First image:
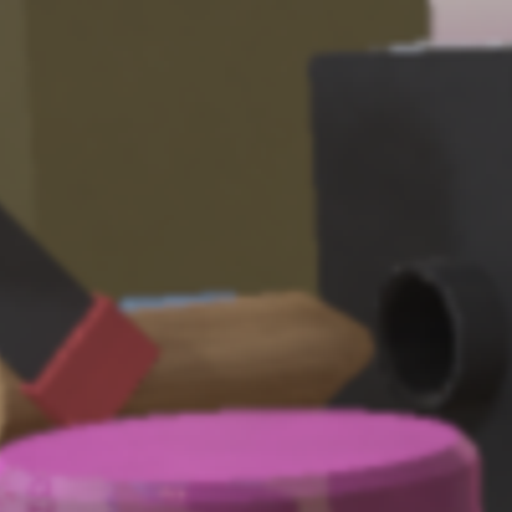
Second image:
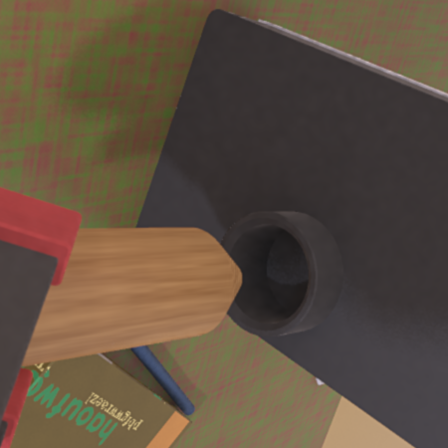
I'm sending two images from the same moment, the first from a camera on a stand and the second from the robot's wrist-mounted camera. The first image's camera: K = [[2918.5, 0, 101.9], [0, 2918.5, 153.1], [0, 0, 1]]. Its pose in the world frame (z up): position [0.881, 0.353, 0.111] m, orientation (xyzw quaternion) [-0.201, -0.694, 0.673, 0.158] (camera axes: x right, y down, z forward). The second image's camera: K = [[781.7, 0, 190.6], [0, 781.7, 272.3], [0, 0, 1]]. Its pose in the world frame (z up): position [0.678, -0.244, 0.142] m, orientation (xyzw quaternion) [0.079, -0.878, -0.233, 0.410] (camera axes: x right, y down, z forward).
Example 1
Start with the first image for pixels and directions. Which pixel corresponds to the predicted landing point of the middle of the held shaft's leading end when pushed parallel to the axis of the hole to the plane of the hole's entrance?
(415, 338)
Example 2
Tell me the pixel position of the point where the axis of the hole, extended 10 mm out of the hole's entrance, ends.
(377, 342)
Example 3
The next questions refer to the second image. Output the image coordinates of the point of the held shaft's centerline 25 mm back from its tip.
(163, 284)
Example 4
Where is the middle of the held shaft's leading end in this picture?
(229, 278)
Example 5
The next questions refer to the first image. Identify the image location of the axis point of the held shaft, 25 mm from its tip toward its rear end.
(266, 356)
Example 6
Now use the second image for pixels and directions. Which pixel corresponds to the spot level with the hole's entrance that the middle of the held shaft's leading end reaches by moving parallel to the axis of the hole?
(261, 275)
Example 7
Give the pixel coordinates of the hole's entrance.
(262, 274)
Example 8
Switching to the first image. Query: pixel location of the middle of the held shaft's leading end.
(362, 345)
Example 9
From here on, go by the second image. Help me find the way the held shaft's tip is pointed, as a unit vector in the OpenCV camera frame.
[0.65, -0.05, 0.76]
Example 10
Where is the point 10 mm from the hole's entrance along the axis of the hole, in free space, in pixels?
(240, 276)
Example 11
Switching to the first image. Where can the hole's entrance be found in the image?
(414, 338)
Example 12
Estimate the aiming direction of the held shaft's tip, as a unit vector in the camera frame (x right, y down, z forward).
[0.87, -0.06, 0.49]
